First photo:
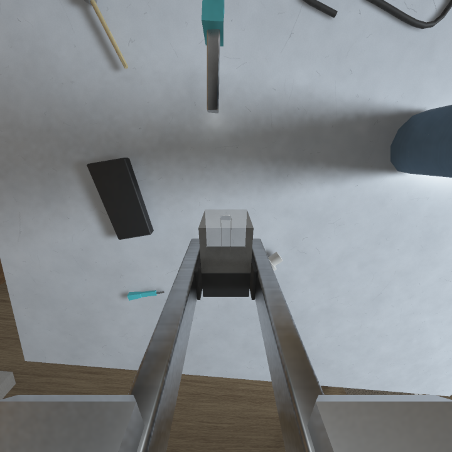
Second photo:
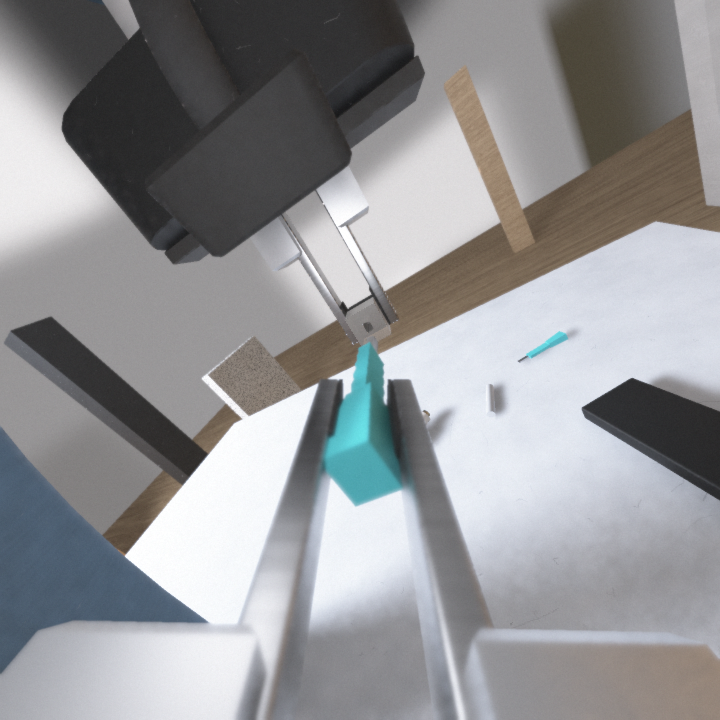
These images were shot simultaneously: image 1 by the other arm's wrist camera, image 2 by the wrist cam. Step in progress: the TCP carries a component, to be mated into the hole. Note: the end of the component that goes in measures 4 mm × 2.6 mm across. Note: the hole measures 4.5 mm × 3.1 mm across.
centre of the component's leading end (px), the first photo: (212, 111)
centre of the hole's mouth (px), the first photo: (225, 217)
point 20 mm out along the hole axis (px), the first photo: (225, 144)
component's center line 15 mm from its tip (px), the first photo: (213, 23)
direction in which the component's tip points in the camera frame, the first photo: [-0.04, 0.92, 0.39]
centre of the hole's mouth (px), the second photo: (368, 326)
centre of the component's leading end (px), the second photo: (372, 340)
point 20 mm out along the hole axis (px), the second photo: (367, 342)
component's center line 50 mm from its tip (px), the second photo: (364, 437)
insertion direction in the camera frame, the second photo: [0.04, -0.39, 0.92]
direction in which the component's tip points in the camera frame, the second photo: [0.07, -0.41, 0.91]
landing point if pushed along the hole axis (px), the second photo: (372, 320)
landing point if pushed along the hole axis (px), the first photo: (215, 219)
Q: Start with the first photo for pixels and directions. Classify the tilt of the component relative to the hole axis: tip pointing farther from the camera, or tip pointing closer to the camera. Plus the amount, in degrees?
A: 0°
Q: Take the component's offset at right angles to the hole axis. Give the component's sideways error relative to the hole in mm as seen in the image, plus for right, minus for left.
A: -3.1 mm
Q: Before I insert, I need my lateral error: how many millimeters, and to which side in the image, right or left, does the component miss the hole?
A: 3.1 mm, left
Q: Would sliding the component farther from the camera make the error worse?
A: No
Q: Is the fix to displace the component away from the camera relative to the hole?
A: Yes
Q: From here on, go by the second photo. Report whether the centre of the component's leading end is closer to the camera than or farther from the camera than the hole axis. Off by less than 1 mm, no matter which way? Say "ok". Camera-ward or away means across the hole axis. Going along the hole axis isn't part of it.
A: closer
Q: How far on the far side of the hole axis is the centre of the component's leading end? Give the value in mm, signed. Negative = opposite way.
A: -3.0
